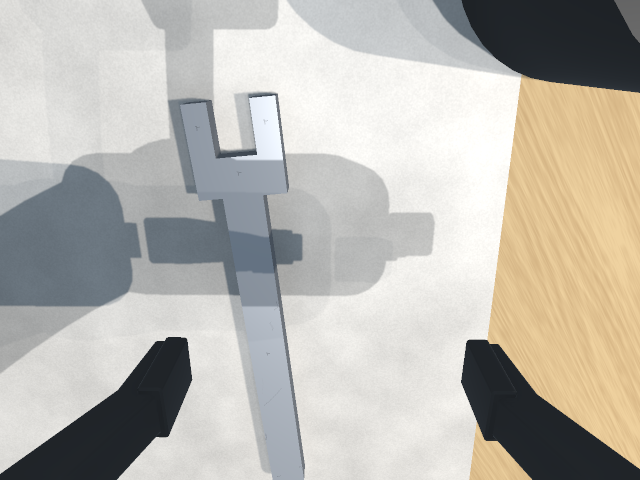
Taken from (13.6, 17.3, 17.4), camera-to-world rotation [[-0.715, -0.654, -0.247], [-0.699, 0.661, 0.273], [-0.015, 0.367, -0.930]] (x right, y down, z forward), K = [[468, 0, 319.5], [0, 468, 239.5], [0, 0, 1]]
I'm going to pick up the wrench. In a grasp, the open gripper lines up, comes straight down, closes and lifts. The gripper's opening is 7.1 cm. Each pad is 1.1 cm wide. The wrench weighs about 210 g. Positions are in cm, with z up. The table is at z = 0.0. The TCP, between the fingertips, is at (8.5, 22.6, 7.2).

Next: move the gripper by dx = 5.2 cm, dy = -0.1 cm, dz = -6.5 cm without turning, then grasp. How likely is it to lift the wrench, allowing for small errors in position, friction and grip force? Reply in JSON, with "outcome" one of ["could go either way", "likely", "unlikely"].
{"outcome": "could go either way"}
